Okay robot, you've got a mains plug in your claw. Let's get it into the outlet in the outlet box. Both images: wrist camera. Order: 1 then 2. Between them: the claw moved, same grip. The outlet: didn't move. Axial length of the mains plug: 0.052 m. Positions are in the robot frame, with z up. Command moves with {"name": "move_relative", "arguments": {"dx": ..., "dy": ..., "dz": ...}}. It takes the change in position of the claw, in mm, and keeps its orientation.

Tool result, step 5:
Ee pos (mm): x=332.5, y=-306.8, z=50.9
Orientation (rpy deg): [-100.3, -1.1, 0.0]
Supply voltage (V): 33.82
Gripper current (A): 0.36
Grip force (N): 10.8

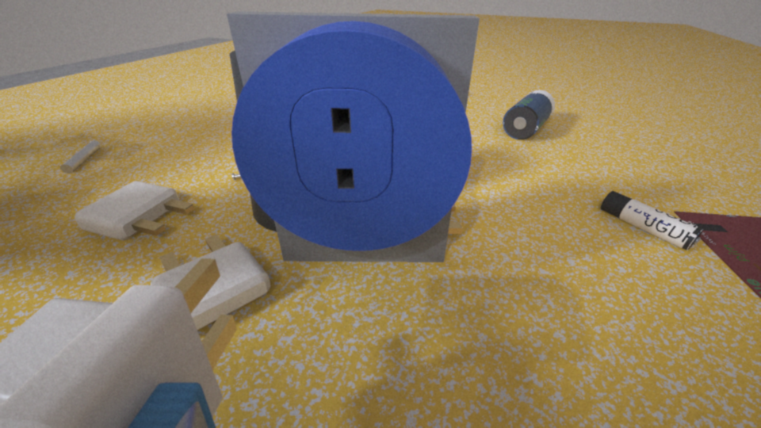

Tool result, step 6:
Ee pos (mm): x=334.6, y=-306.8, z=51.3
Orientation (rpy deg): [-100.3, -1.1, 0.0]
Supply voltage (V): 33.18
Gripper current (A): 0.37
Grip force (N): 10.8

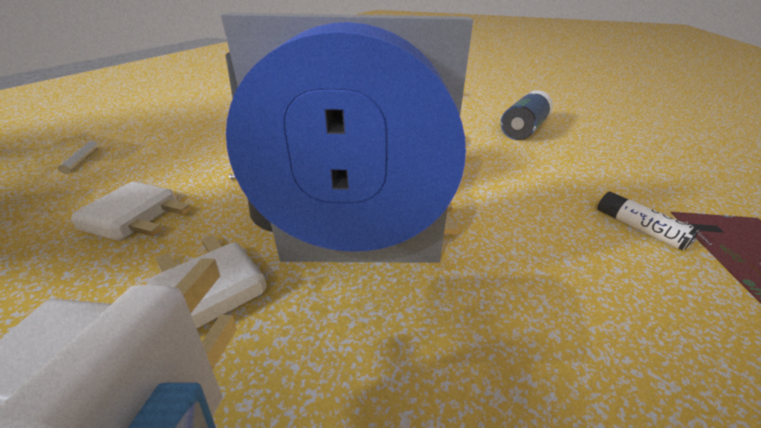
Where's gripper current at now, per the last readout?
0.37 A
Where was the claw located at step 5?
x=332.5, y=-306.8, z=50.9
